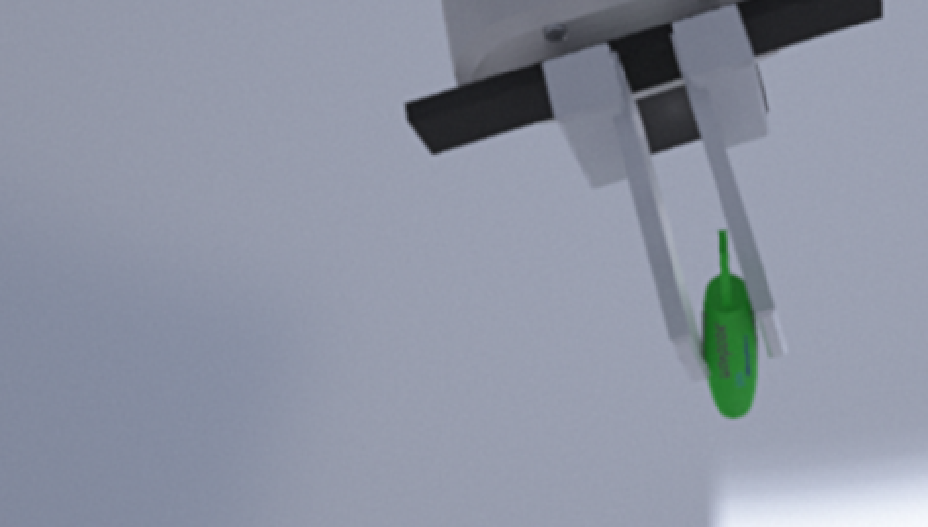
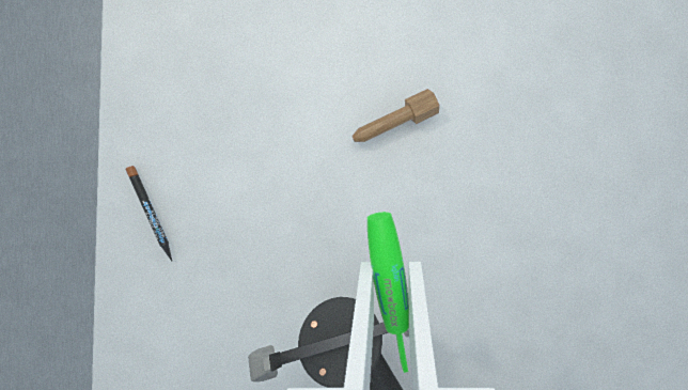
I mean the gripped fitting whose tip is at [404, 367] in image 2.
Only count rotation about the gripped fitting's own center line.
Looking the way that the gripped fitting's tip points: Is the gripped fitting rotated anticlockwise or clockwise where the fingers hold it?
Anticlockwise
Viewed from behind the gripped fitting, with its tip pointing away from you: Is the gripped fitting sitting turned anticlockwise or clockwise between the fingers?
Anticlockwise
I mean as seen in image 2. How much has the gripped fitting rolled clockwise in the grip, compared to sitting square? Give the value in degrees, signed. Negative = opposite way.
-11
